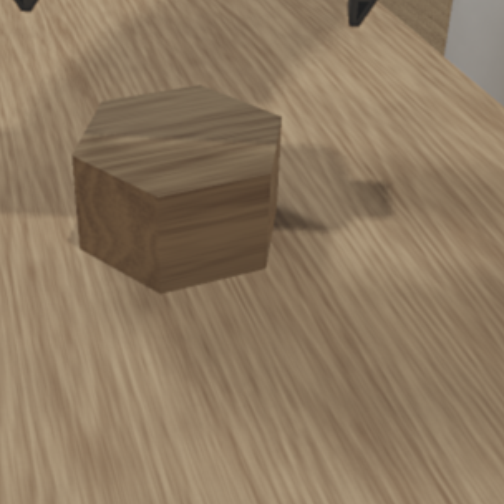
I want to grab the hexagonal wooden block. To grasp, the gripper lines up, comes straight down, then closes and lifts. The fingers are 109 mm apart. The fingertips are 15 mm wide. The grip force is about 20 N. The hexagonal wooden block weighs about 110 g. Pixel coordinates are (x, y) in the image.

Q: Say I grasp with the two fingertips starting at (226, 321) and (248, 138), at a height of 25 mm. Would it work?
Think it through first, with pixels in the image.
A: Way in: a finger hits the hexagonal wooden block at (230, 97).
Answer: No
